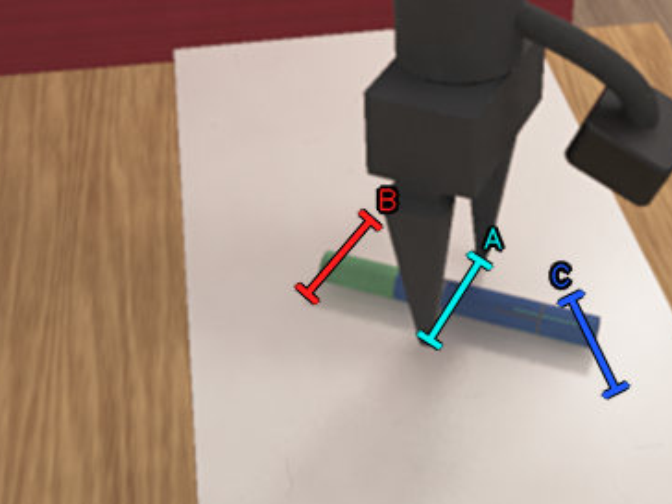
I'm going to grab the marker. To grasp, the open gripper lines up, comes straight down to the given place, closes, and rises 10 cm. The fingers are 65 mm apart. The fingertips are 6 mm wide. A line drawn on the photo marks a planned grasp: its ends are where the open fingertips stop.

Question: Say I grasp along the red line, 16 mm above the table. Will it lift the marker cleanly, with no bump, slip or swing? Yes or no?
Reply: No
